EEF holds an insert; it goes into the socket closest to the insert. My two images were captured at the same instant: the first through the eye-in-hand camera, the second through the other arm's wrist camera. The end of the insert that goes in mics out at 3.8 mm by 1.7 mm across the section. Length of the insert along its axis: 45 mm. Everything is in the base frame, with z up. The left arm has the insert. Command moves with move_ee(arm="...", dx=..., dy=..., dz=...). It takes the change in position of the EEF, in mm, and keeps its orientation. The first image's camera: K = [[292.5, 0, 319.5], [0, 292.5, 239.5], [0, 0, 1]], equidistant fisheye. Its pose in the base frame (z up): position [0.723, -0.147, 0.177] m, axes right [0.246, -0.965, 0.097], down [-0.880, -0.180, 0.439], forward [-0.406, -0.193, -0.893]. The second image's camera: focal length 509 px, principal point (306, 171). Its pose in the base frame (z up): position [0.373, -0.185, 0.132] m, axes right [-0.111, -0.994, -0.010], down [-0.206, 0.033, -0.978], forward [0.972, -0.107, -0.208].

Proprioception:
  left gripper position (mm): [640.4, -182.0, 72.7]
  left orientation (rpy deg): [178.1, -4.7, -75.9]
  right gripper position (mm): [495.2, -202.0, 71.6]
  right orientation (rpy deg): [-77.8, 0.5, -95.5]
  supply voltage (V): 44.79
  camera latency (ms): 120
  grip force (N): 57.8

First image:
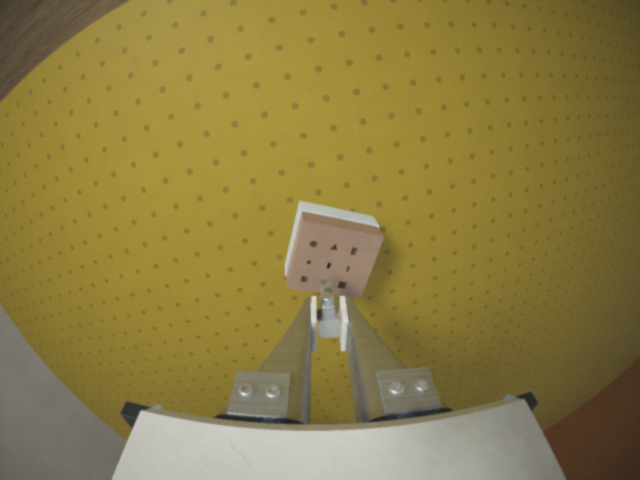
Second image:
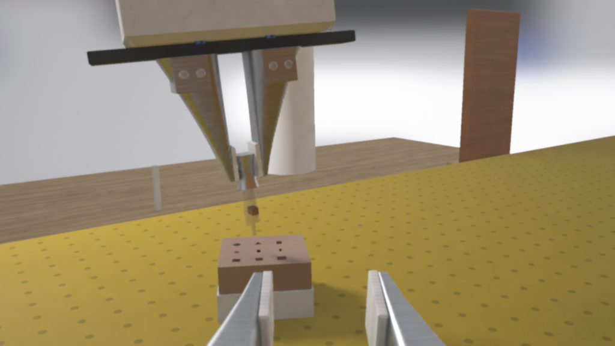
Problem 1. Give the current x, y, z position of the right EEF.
[495.2, -202.0, 71.6]
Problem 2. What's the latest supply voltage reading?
44.79 V
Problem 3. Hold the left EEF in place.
move_ee(arm="left", dx=0.0, dy=0.0, dz=0.0)
